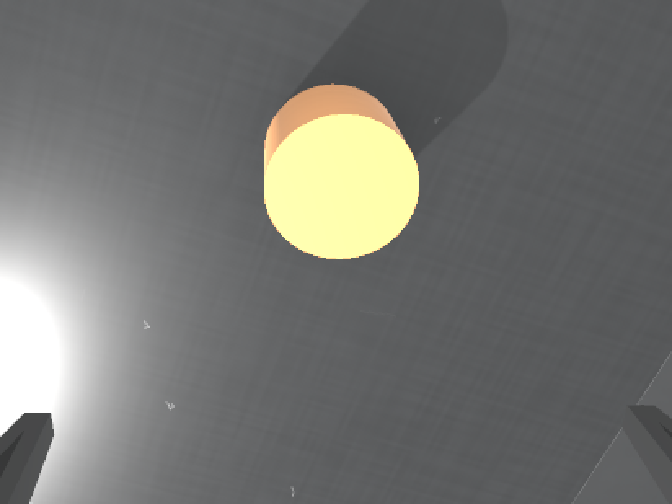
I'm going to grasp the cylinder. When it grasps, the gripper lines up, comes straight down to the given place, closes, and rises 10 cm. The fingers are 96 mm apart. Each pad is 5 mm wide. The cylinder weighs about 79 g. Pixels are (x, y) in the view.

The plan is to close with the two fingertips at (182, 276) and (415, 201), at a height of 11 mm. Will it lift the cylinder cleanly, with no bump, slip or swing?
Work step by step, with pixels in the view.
Way in: clear.
The fingers overlap it by 30 mm from their tips.
They only catch its edge, so the first finger pushes it aside.
Answer: No
